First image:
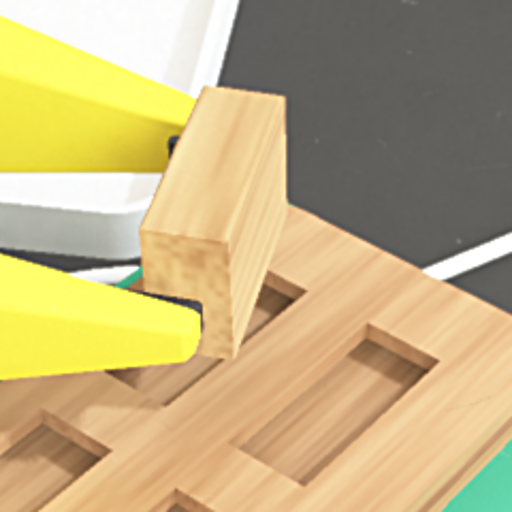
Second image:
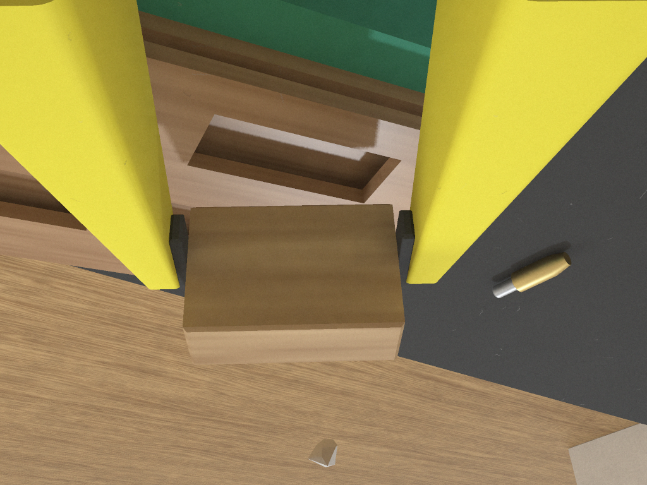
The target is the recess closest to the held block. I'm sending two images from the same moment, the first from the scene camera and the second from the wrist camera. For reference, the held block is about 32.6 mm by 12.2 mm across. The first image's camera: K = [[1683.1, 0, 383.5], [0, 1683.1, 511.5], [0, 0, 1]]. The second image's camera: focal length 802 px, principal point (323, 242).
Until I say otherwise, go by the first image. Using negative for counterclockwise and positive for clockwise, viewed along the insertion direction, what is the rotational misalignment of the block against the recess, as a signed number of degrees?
-25°
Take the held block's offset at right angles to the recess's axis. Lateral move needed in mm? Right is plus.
-2.6 mm
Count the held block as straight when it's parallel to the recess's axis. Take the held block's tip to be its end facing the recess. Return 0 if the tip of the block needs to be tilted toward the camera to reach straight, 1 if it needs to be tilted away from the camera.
0
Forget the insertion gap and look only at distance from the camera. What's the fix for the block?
Move it away from the camera.
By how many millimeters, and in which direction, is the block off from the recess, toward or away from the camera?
2.0 mm toward the camera
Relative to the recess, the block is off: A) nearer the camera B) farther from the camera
A
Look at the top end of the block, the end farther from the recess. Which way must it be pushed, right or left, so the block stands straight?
Right
